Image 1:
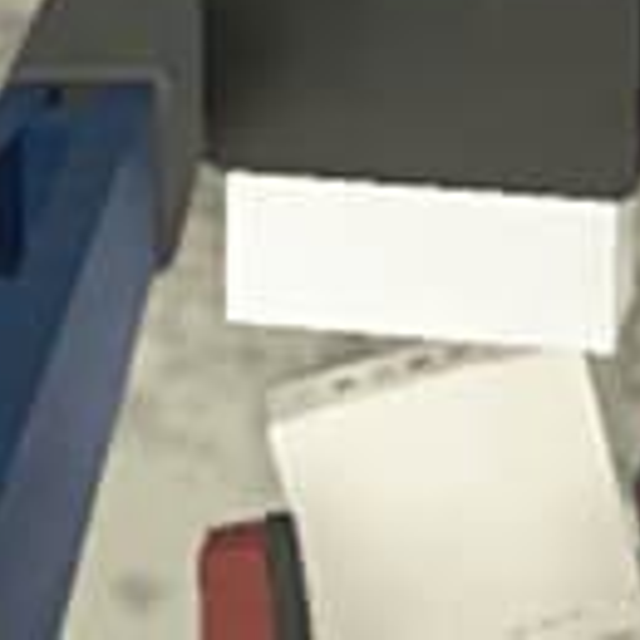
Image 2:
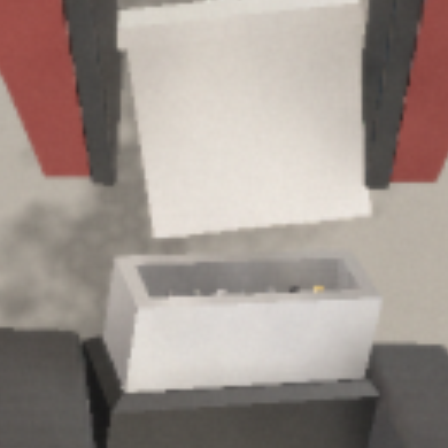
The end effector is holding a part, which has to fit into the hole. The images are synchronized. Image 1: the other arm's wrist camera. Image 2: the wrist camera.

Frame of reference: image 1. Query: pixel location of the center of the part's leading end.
(420, 362)
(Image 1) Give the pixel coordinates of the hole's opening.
(432, 308)
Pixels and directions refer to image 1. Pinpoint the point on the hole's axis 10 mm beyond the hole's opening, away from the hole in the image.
(430, 460)
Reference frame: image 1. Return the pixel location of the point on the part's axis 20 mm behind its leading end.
(492, 627)
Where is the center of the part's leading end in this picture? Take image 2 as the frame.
(261, 217)
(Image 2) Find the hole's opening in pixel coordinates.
(249, 277)
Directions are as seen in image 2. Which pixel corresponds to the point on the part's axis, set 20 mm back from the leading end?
(238, 18)
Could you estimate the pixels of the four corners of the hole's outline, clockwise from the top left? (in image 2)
(134, 264), (341, 257), (361, 289), (150, 298)
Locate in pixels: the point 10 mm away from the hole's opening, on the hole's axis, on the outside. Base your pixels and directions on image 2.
(266, 186)
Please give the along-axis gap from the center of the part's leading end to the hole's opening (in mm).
5 mm
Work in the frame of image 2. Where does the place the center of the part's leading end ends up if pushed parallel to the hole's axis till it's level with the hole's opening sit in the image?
(253, 260)
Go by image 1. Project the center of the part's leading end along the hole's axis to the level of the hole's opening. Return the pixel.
(421, 290)
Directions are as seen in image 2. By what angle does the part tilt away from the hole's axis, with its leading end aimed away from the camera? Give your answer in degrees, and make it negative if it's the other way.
-4
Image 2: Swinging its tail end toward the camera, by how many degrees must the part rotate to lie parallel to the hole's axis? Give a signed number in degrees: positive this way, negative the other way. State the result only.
+4
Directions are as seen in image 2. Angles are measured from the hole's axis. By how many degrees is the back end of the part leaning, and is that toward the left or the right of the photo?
16°, toward the left.
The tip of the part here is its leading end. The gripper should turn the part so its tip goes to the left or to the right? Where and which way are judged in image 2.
So the tip goes to the left.
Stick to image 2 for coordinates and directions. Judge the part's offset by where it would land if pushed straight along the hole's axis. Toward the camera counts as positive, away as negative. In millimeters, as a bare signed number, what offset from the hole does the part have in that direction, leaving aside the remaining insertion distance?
-3
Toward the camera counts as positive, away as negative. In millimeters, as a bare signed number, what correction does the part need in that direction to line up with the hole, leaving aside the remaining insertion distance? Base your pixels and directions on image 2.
3
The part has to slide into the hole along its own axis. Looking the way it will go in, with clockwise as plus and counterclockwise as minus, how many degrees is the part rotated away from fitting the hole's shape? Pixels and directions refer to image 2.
+17°
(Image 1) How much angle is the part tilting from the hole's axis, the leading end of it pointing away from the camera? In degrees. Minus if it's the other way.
-7
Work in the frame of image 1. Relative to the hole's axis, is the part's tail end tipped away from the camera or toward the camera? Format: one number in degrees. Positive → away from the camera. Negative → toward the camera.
+7
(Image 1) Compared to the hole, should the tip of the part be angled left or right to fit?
Right.
